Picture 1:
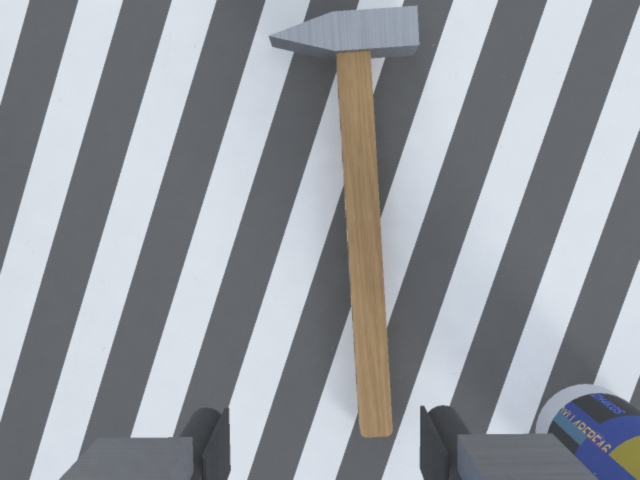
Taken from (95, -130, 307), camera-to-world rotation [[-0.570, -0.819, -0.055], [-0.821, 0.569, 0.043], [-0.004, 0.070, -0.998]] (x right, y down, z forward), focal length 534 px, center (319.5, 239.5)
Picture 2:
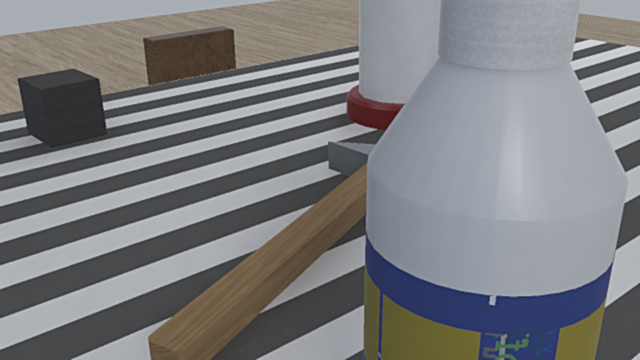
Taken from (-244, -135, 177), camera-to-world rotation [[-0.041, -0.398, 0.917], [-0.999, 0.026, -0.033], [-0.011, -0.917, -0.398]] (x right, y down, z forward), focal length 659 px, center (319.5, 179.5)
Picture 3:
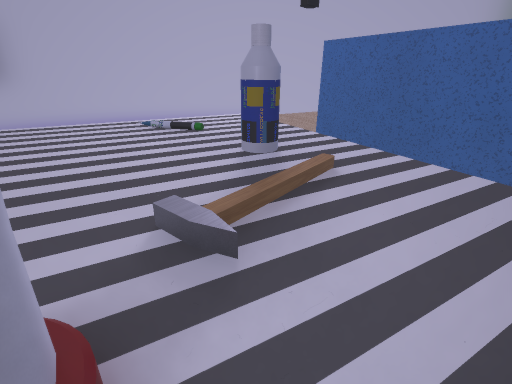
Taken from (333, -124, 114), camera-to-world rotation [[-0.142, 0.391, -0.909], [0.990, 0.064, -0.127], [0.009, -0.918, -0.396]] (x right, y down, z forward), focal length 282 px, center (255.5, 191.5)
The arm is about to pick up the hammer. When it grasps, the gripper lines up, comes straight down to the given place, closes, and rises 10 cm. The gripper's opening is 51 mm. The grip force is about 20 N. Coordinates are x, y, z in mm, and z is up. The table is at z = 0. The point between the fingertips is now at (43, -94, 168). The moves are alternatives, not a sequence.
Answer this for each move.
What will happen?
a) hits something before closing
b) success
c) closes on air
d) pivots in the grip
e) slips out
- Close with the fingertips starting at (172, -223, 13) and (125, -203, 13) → b
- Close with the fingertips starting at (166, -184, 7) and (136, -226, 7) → a
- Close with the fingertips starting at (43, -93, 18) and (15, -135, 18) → c
